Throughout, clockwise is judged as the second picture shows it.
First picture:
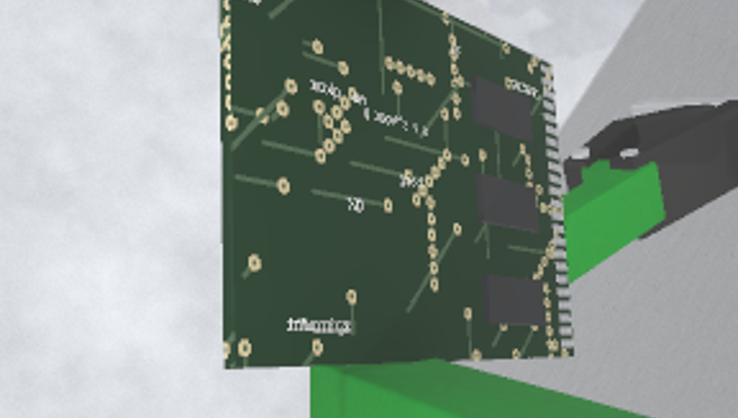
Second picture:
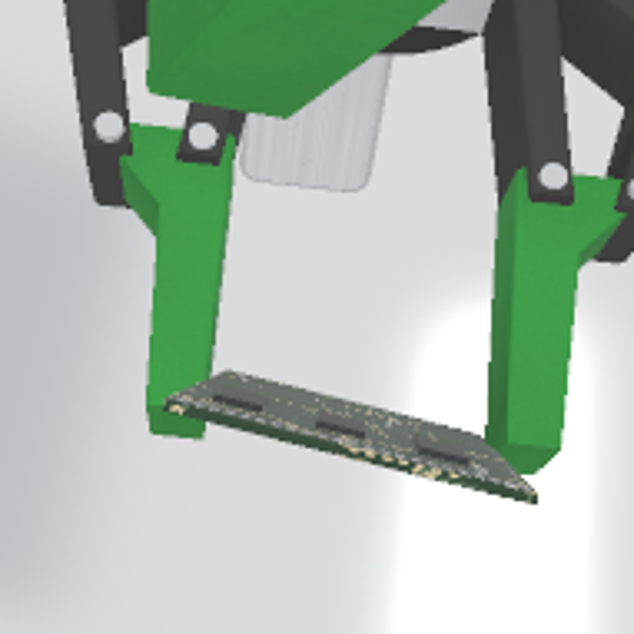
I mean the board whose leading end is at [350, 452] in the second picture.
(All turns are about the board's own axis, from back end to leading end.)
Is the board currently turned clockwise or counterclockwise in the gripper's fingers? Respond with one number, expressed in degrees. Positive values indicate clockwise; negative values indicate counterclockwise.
8
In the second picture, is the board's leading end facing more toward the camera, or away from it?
toward
